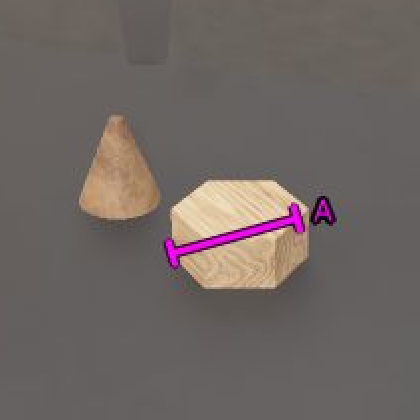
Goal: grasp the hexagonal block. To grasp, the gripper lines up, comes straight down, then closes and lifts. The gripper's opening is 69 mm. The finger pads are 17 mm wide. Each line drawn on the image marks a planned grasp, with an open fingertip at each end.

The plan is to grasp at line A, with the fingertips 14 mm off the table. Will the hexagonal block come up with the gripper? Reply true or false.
true
